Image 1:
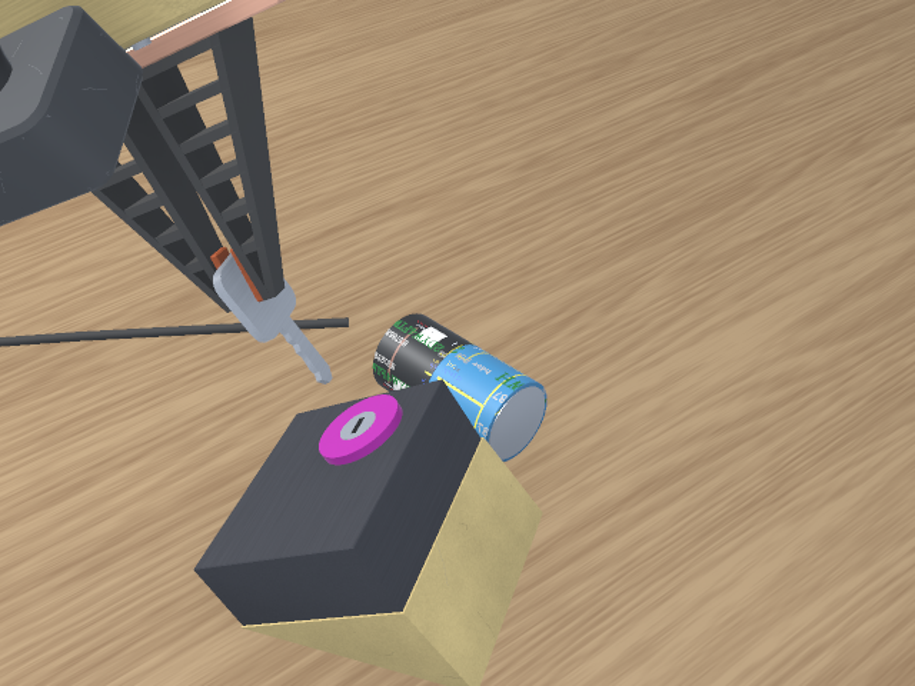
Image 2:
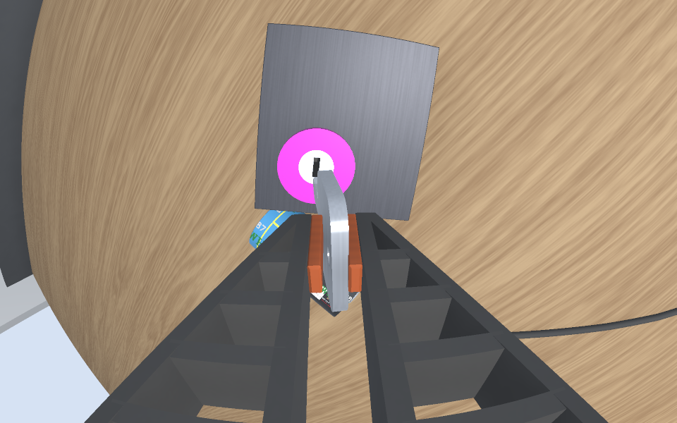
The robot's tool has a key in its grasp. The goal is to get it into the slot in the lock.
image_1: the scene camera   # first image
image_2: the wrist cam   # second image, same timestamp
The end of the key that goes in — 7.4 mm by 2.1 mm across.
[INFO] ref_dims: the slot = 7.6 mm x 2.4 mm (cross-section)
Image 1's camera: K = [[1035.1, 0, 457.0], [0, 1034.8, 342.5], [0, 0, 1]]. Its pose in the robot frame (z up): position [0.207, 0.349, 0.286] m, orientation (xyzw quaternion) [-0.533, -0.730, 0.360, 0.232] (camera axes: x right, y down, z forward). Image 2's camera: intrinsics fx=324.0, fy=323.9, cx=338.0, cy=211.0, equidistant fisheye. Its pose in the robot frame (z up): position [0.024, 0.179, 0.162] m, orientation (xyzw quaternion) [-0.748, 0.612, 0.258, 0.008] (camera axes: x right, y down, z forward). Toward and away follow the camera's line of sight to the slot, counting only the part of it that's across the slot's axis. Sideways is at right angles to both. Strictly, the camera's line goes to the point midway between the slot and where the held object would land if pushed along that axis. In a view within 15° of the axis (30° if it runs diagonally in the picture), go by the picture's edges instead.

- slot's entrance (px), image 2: (316, 167)
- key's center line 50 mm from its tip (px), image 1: (229, 257)
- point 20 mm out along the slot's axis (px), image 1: (324, 378)
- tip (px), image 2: (316, 184)
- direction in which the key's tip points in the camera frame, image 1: [0.54, 0.75, 0.39]
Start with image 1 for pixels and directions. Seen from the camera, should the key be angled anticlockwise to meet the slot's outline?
No
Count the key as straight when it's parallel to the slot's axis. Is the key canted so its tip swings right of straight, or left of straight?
Right
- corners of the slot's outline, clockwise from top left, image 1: (359, 418), (365, 416), (355, 432), (350, 434)
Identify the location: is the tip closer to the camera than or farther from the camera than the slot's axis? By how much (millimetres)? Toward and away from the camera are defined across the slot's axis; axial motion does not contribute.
farther, 1 mm
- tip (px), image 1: (328, 381)
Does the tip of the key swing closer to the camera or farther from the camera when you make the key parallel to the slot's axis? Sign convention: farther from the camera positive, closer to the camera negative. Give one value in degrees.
+3.0
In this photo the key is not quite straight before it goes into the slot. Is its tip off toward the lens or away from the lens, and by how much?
Toward the lens, 3.0°
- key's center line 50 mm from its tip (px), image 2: (340, 269)
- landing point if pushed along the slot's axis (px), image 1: (359, 423)
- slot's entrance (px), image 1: (357, 425)
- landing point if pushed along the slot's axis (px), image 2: (315, 169)
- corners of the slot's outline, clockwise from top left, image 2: (314, 157), (320, 157), (318, 177), (312, 176)
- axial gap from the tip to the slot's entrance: 18 mm
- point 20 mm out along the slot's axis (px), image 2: (317, 183)
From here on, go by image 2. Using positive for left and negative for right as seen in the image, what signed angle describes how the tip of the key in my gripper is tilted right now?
4.1°
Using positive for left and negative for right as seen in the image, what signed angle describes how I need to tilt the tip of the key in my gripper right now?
-4.1°
